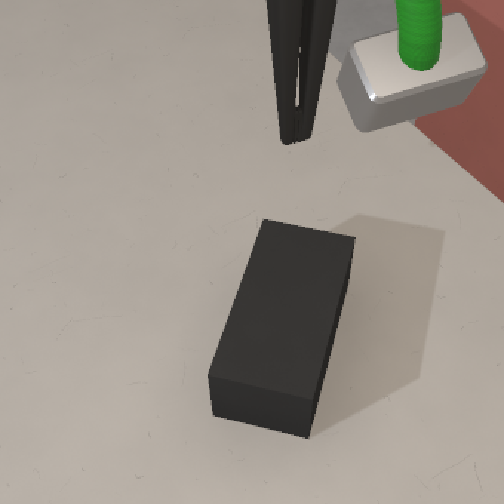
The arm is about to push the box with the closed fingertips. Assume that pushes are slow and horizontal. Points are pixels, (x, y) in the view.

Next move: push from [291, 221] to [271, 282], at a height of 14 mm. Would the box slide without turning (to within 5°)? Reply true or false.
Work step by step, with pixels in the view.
In the view, it goes mostly down.
The center of mass is at [285, 325]. Projected to the push's height, it's at [285, 331].
The push's line passes left of the center of mass.
Pushing down, left of the center of mass, turns it counterclockwise.
Answer: false
